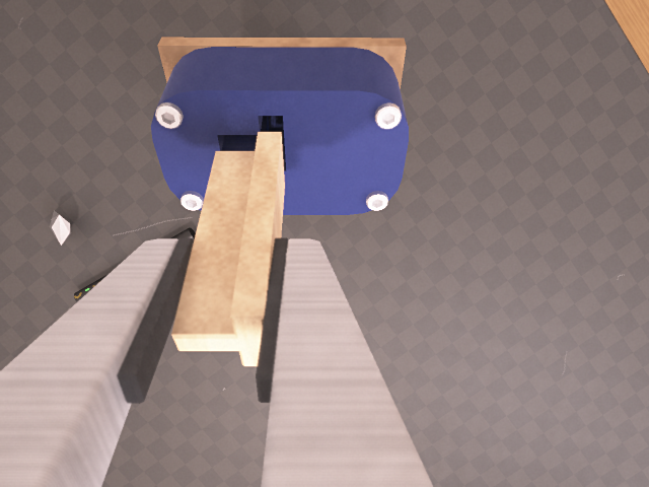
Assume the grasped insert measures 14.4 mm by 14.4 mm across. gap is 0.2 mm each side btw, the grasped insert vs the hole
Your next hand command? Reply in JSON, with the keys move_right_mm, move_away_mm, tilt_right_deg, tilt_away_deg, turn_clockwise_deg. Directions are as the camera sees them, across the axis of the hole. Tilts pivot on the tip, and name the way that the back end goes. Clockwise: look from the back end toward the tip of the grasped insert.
{"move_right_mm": -0.2, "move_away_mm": 0.0, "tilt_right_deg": 0, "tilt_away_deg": 0, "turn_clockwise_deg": 0}
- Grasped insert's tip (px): [250, 158]
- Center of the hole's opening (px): [251, 144]
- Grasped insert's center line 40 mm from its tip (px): [227, 308]
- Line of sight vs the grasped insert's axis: 38°
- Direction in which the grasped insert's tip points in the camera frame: [0.00, -0.75, 0.67]
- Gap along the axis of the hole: 5 mm
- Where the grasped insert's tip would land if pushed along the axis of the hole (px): [252, 144]
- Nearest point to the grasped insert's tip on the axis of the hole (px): [249, 158]
